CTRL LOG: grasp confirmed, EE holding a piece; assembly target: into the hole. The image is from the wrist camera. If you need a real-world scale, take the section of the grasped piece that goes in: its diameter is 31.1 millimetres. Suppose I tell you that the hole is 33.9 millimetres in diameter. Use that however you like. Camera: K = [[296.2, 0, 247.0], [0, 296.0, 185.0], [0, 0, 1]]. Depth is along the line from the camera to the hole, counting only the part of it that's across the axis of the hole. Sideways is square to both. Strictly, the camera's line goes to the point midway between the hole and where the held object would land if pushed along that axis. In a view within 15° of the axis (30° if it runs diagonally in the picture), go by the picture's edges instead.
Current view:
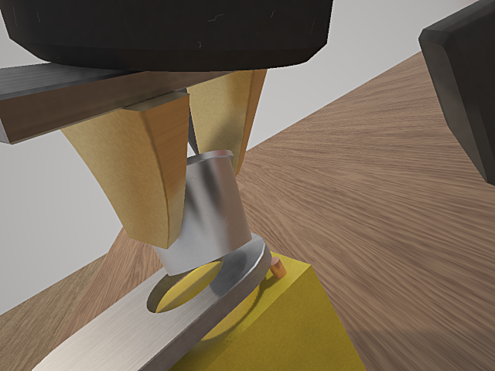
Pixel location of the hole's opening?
[185, 278]
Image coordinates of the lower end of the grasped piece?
[211, 255]
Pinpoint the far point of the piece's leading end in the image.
[204, 253]
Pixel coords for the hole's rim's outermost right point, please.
[221, 252]
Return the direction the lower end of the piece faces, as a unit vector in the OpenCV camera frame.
[0.39, 0.92, -0.06]
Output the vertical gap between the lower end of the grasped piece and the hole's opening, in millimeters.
7.6 mm
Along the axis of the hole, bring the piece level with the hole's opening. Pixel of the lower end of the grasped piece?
[221, 272]
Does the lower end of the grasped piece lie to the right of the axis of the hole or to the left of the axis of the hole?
right
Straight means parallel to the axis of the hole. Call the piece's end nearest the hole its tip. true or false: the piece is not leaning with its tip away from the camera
true
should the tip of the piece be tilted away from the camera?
yes
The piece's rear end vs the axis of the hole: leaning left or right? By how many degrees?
right, 11°
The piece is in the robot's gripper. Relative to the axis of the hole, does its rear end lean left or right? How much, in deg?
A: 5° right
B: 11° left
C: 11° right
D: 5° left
C
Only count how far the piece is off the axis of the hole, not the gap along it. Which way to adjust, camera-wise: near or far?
Far.
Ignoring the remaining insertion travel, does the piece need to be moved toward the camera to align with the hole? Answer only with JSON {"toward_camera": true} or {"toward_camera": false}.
{"toward_camera": false}
